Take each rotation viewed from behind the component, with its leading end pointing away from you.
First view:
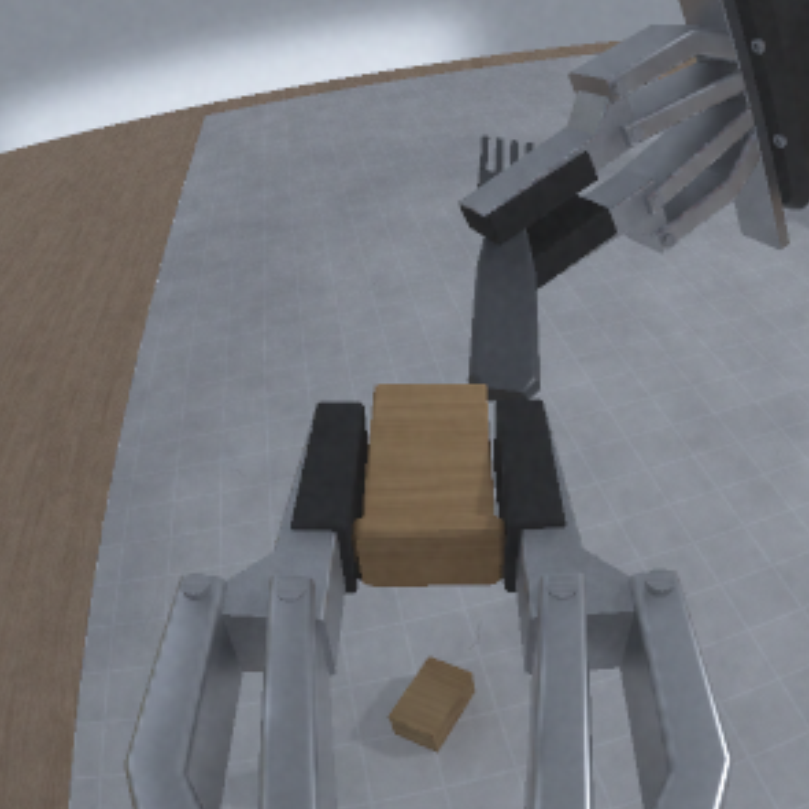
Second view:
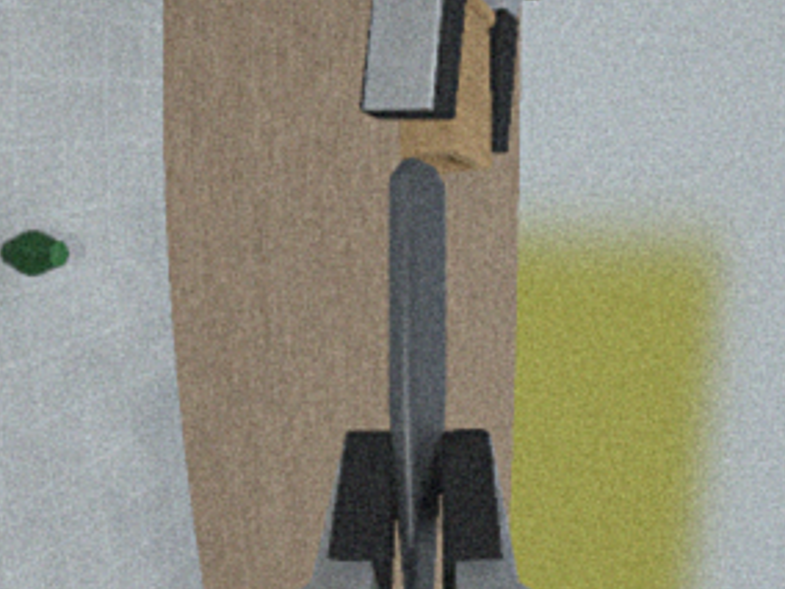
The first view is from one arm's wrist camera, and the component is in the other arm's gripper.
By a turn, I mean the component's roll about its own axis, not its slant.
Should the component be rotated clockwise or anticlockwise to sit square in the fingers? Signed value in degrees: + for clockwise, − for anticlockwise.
30

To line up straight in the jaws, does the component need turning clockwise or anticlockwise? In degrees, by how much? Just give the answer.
30° clockwise
